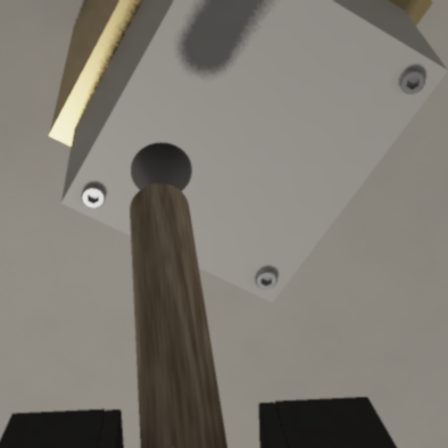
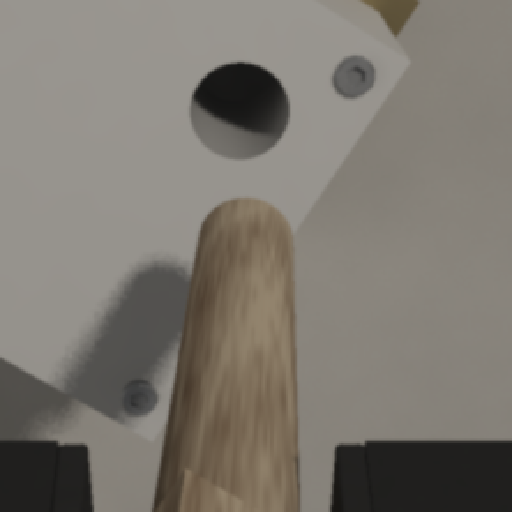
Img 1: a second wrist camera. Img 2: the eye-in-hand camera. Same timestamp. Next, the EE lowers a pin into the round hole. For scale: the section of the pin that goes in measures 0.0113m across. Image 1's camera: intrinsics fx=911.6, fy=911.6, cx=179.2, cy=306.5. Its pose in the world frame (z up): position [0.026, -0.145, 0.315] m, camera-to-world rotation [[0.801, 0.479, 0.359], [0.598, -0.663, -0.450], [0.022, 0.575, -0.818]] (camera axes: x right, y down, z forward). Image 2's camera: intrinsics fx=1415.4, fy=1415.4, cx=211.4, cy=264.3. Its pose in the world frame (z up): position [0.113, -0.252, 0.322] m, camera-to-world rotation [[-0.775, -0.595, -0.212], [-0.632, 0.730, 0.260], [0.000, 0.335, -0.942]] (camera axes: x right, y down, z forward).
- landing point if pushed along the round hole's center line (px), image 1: (158,137)
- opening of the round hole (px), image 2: (239,111)
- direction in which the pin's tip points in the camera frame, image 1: [-0.07, -0.57, 0.82]
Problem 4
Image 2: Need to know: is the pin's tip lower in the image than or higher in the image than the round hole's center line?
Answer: lower
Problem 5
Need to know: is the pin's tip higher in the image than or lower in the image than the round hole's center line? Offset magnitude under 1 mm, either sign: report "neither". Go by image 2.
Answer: lower
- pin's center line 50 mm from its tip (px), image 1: (176,376)
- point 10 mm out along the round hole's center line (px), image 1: (161,191)
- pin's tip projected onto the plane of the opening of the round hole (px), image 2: (240,168)
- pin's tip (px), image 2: (245,242)
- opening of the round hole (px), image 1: (161,170)
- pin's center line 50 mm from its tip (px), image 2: (231,436)
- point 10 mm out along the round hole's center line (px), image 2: (241,129)
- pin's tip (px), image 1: (159,210)
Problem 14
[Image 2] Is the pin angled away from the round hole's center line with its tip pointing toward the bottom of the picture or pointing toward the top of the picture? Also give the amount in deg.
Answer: 0°
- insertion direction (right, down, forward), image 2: [0.00, -0.33, 0.94]
